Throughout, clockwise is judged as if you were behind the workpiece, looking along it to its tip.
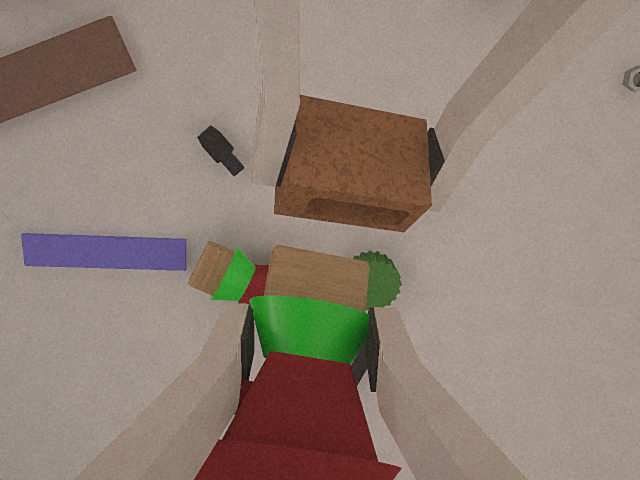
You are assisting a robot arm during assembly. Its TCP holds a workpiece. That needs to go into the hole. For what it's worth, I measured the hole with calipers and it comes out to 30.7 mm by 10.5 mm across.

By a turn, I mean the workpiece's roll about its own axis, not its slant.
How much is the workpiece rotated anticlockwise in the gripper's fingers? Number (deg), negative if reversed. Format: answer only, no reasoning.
-10

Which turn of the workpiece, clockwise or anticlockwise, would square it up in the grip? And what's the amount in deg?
Anticlockwise, 10°
